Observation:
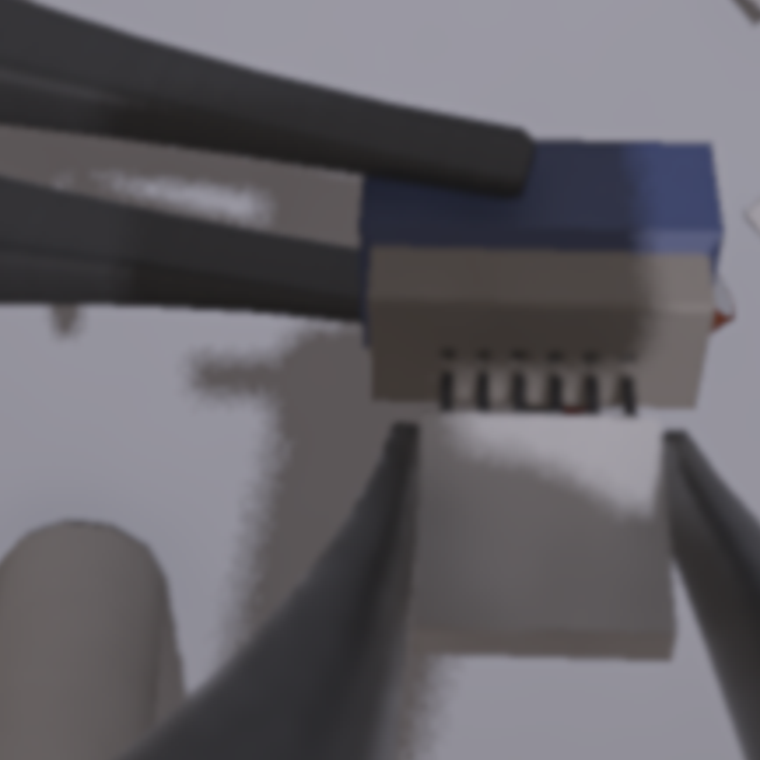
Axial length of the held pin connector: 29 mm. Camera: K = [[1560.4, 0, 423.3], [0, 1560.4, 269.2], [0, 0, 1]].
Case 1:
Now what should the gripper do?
It's lined up and straight, so slide it straight in.
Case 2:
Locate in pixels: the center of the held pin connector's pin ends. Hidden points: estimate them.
(537, 378)
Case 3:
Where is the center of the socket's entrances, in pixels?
(537, 358)
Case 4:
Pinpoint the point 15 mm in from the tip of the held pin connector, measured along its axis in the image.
(540, 505)
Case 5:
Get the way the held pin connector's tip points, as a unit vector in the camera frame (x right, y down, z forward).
[0.03, -0.71, 0.70]
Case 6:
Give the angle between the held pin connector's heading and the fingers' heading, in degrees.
36
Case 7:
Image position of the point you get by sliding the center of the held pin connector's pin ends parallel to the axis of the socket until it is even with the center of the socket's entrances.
(537, 358)
